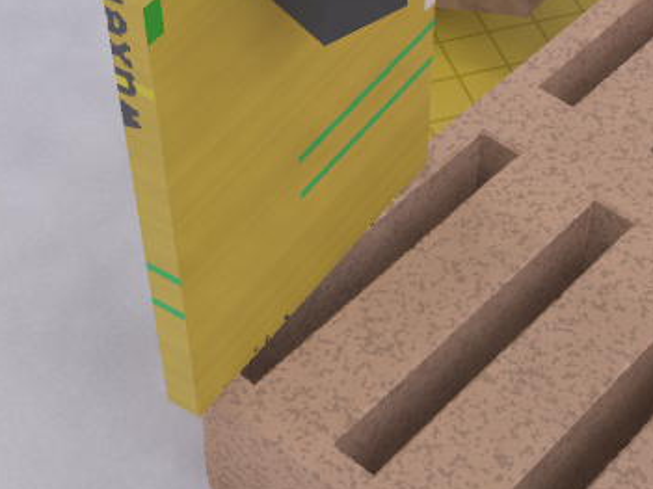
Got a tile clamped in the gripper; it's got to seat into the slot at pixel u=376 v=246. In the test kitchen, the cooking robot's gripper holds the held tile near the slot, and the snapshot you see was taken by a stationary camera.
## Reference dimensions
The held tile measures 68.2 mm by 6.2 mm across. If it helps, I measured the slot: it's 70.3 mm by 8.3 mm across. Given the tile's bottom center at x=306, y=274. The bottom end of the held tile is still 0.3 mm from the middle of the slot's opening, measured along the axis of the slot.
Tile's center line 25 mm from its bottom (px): x=302, y=170
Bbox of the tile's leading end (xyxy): [168, 150, 427, 418]
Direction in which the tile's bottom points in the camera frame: [0.04, 0.67, 0.74]
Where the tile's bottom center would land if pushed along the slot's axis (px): x=306, y=275
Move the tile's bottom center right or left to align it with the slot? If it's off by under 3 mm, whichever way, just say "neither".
Right
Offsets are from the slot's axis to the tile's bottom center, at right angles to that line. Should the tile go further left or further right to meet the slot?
right
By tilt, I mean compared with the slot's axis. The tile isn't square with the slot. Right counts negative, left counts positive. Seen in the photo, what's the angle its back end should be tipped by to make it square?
-2°
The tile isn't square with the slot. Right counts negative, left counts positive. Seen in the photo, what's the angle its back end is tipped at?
2°
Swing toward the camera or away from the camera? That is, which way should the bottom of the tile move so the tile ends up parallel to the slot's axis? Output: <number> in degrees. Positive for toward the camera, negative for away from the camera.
-1
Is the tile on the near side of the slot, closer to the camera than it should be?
Yes
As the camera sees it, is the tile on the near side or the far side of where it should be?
the near side
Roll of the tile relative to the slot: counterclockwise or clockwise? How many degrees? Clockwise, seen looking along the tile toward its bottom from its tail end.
Counterclockwise, 8°
